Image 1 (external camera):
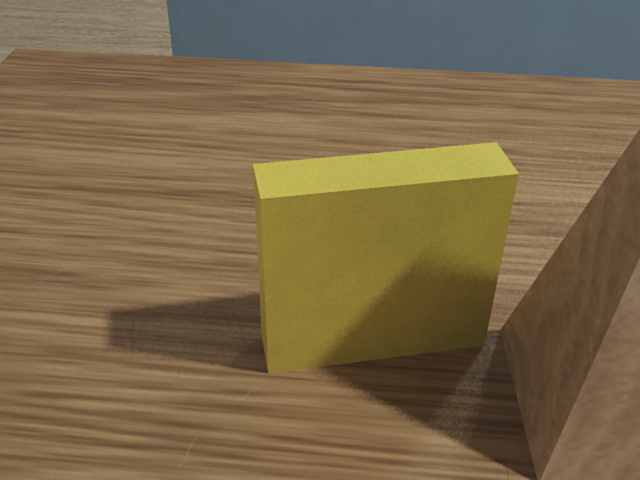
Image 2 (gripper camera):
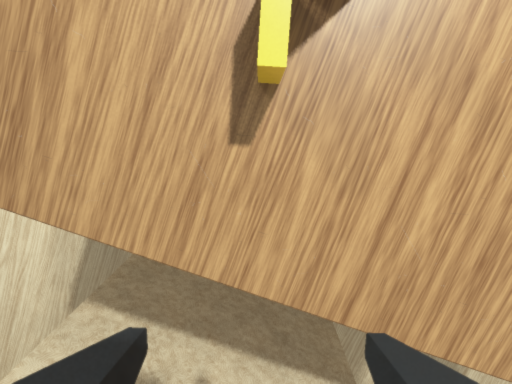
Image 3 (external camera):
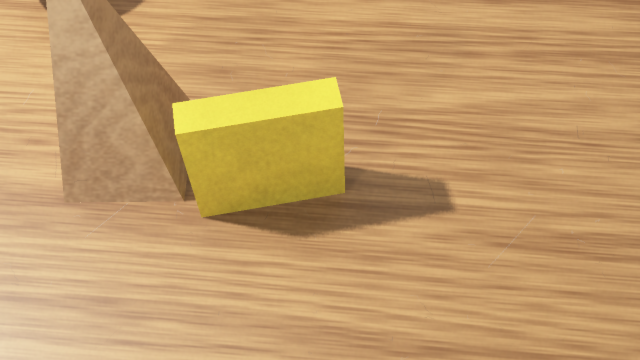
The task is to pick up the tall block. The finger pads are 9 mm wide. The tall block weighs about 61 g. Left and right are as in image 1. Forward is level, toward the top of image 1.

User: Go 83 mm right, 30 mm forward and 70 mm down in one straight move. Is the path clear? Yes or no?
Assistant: Yes
